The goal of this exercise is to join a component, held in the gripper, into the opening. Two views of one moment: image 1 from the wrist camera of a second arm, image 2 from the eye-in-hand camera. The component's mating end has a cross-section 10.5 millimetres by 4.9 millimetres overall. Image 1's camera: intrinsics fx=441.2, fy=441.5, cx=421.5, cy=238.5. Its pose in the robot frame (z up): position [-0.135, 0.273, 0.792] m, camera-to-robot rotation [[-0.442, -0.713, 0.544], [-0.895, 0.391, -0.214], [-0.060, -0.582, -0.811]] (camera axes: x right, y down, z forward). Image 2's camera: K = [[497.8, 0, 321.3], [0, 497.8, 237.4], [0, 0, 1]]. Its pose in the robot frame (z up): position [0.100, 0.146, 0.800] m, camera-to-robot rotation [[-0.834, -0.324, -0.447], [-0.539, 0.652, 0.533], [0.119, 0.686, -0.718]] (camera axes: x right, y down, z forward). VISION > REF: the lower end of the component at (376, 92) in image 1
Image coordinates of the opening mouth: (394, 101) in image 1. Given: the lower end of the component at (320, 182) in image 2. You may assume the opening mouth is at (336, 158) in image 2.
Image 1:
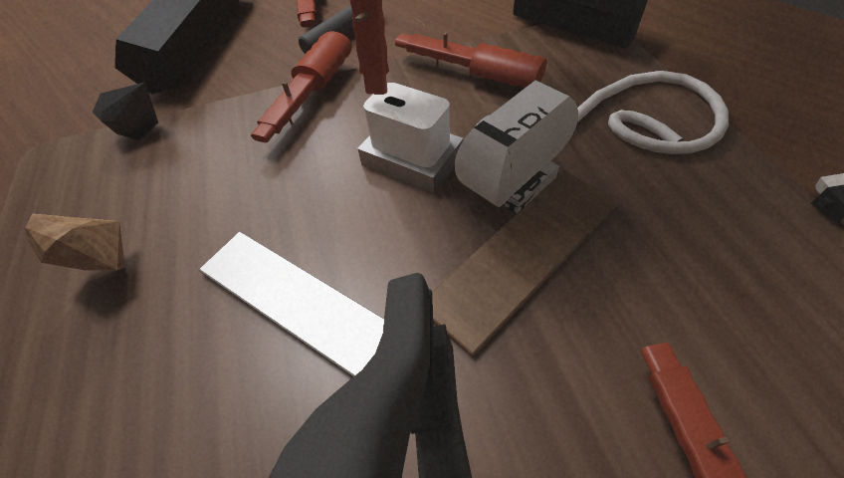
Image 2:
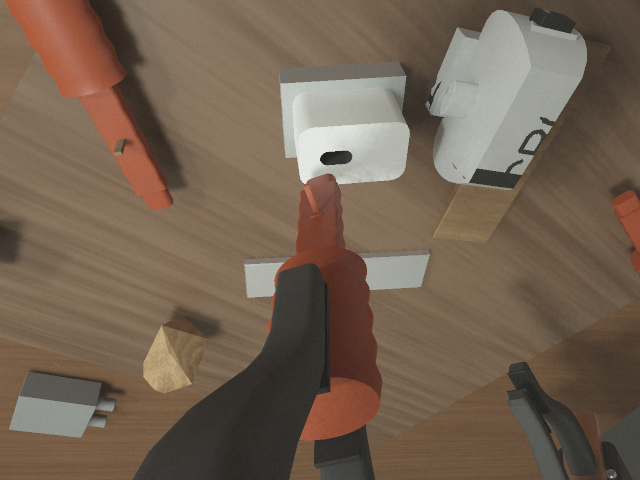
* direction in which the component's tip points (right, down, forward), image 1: [0.05, 0.77, 0.64]
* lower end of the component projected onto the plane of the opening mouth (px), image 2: (318, 171)
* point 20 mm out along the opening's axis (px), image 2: (345, 195)

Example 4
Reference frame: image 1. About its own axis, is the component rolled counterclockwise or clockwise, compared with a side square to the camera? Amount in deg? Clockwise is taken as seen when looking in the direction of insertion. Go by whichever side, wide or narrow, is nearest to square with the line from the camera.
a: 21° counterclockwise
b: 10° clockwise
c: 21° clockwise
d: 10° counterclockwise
c

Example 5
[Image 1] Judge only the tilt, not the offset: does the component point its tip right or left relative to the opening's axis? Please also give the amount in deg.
left, 3°

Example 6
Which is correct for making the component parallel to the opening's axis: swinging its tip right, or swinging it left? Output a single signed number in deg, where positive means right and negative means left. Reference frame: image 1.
+3

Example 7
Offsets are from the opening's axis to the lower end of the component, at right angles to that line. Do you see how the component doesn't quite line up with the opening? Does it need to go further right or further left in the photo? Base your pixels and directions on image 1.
It needs to go further right.
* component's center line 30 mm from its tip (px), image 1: (368, 21)
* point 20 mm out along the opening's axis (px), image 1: (389, 63)

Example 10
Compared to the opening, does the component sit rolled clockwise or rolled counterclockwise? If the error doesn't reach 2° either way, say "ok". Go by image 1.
counterclockwise

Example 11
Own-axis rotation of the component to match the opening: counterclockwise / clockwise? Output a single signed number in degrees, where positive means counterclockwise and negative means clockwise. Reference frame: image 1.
-17
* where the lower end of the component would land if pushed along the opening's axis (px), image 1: (378, 103)

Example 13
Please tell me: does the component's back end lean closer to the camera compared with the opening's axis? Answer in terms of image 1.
no

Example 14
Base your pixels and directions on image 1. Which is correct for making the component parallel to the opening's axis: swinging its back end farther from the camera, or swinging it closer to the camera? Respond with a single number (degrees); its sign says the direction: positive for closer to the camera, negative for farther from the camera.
+14
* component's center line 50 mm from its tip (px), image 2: (320, 266)

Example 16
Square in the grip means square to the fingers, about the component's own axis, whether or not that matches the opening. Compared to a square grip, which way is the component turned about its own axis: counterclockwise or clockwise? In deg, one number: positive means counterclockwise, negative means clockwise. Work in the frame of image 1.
0
